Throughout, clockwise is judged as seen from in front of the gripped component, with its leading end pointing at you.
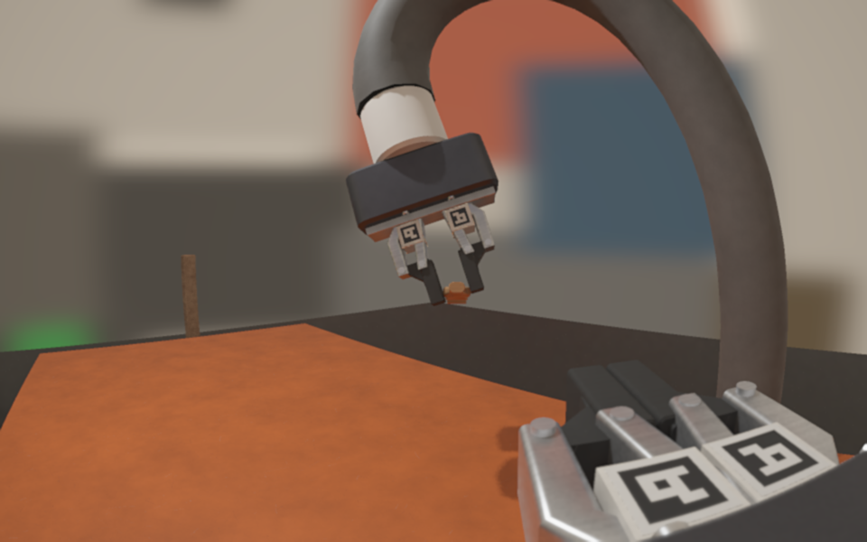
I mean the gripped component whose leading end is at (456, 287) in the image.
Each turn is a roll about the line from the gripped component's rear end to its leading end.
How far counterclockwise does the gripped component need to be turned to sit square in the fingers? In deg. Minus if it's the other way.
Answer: 17.9
